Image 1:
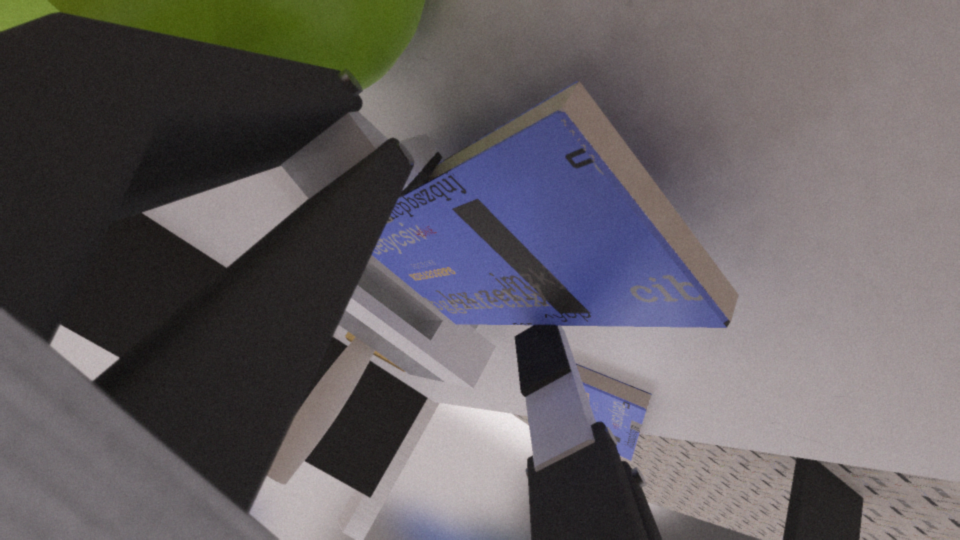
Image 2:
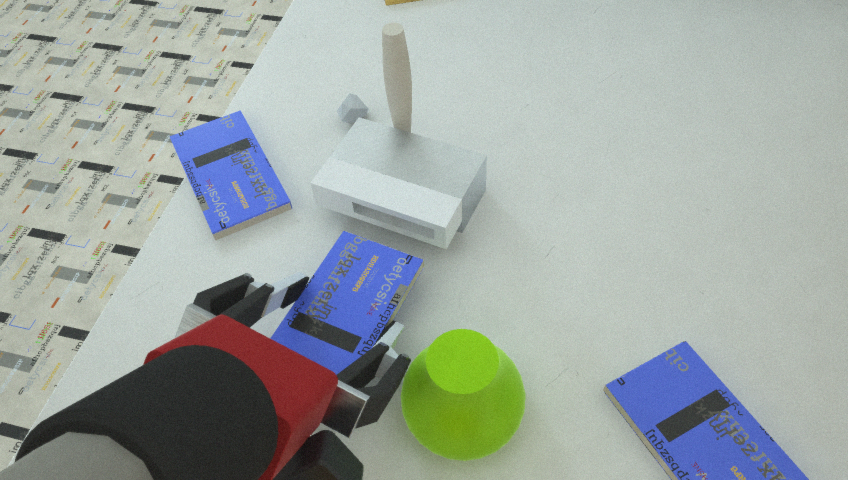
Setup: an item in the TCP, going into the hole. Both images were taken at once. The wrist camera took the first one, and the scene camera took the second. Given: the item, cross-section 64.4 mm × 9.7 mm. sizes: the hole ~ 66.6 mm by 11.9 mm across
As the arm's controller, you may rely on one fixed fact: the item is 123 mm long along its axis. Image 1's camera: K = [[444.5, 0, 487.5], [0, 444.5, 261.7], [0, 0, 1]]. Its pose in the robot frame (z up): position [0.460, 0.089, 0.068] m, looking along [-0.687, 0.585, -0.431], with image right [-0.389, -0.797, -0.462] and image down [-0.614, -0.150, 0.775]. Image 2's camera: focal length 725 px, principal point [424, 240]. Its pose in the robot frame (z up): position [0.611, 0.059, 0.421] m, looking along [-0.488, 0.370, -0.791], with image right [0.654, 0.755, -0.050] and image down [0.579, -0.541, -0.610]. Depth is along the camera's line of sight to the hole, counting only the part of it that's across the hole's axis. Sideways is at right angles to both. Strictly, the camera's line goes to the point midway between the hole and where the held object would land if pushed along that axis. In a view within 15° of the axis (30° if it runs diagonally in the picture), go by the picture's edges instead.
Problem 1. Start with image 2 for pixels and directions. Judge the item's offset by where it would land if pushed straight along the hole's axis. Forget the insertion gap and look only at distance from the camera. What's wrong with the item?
Too far from the camera.

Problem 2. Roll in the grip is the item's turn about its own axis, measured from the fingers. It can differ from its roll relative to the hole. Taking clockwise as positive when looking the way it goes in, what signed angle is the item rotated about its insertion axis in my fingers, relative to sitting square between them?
-12°

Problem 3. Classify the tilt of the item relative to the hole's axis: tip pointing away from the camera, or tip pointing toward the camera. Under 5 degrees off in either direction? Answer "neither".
neither

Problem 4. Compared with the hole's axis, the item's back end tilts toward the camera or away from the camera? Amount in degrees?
0 degrees

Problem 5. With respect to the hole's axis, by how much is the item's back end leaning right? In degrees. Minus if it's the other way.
0

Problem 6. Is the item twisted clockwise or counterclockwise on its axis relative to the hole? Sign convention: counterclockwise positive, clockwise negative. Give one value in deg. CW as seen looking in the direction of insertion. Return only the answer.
-1

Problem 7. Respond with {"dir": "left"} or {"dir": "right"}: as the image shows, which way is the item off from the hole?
{"dir": "right"}

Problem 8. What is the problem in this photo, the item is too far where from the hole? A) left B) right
B
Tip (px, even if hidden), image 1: [407, 271]
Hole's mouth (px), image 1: [385, 290]
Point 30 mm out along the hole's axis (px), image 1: [413, 285]
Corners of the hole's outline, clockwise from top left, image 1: [334, 233], [443, 320], [430, 340], [317, 254]
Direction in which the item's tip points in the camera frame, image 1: [-0.57, 0.11, 0.81]
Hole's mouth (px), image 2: [392, 220]
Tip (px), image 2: [383, 248]
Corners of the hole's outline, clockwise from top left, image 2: [352, 201], [434, 229], [434, 239], [354, 212]
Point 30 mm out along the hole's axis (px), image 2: [373, 251]
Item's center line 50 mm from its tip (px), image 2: [350, 301]
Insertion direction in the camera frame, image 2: [0.43, -0.73, 0.54]
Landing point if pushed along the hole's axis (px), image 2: [396, 227]
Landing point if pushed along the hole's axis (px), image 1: [388, 275]
